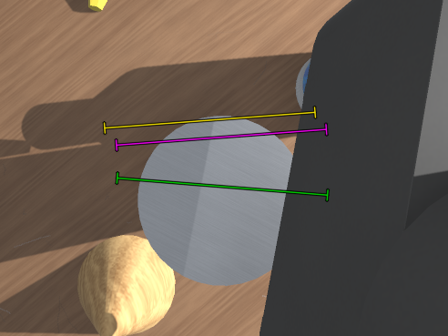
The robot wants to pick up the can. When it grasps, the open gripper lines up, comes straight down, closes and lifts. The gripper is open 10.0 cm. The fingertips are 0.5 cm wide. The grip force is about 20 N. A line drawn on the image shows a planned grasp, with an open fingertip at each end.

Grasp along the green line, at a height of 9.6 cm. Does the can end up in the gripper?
Yes
